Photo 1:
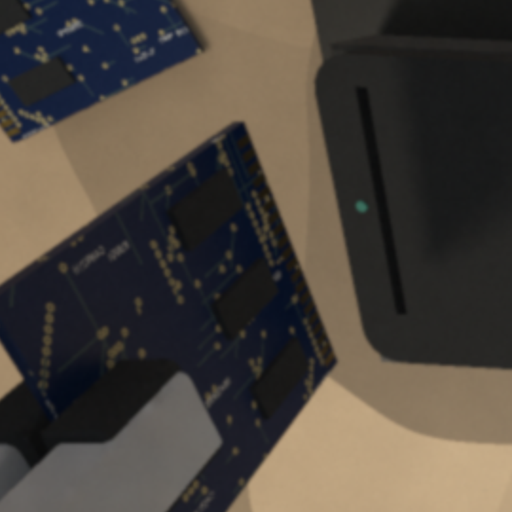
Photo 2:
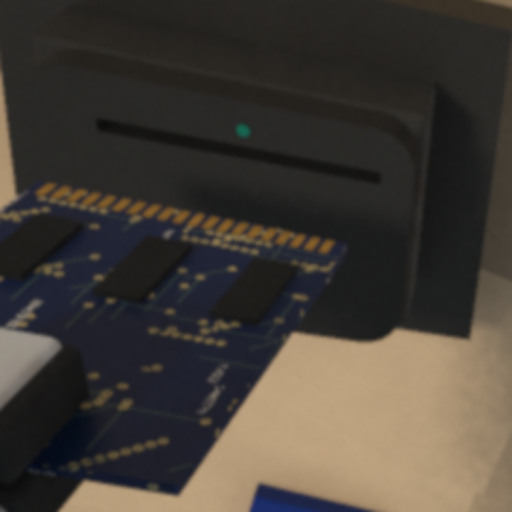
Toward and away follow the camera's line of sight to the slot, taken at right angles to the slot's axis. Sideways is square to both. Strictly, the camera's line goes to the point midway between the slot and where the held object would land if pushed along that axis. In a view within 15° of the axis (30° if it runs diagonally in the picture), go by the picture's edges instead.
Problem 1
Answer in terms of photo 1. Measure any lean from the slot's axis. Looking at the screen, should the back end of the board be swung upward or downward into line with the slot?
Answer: upward
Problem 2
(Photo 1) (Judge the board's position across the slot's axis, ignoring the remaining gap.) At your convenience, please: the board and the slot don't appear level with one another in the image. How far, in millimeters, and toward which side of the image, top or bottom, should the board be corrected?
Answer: Toward the bottom, 0.8 mm
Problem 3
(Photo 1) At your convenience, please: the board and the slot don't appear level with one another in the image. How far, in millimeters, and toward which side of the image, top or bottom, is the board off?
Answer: Toward the top, 0.8 mm
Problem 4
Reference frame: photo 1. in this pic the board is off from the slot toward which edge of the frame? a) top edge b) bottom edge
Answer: a
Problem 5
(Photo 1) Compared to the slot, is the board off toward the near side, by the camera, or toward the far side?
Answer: Toward the far side, 1.5 mm.
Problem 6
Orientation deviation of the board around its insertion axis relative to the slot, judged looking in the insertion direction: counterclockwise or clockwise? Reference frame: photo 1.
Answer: counterclockwise
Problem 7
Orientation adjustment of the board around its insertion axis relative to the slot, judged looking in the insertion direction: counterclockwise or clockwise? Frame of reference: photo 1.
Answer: clockwise
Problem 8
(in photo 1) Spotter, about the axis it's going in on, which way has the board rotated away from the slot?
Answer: Counterclockwise
